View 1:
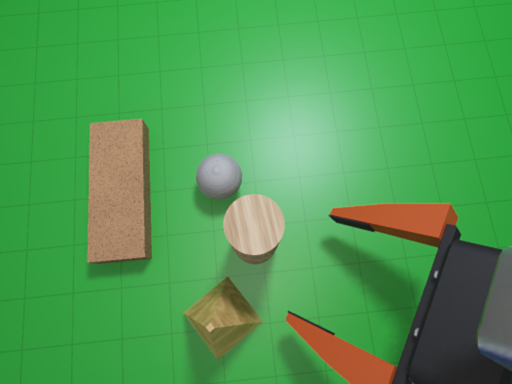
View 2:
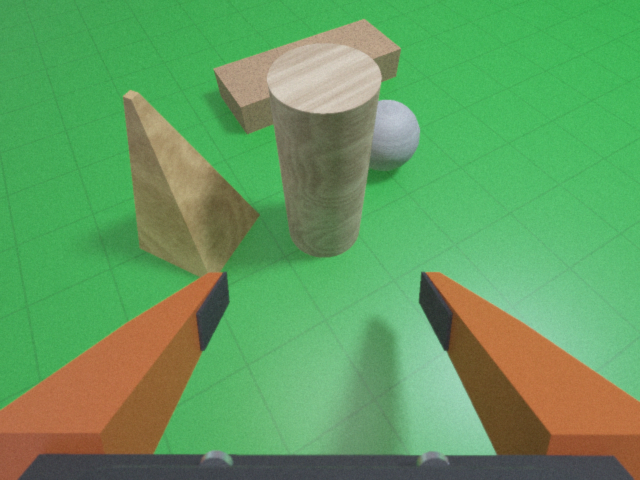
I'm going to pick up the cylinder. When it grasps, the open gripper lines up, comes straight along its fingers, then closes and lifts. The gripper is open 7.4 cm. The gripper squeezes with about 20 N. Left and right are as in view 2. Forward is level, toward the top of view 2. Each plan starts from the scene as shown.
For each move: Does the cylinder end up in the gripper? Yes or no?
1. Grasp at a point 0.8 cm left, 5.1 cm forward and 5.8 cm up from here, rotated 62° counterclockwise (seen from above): Yes
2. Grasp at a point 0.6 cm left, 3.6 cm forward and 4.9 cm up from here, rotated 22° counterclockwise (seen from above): Yes
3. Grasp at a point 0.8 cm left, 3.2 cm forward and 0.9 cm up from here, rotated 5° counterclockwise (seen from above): No
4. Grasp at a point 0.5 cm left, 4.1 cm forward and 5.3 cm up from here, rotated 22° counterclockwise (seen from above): Yes
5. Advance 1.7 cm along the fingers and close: No
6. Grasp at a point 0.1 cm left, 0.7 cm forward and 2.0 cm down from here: No
